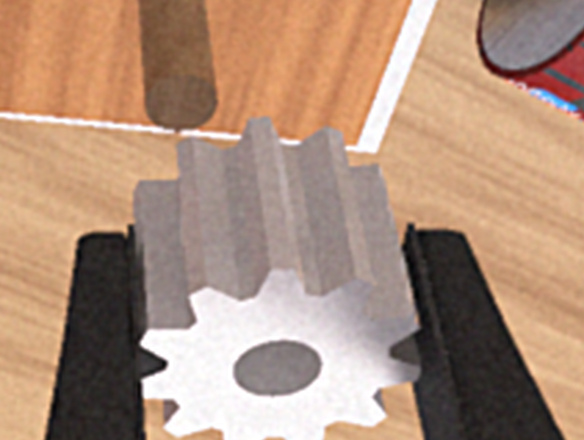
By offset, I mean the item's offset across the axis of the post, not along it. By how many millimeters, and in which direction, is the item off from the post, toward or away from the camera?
2 mm away from the camera
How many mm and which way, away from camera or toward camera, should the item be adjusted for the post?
2 mm toward the camera.
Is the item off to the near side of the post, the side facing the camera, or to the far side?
far
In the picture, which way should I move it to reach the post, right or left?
left
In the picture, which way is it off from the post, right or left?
right
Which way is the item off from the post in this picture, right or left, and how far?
Right, 6 mm
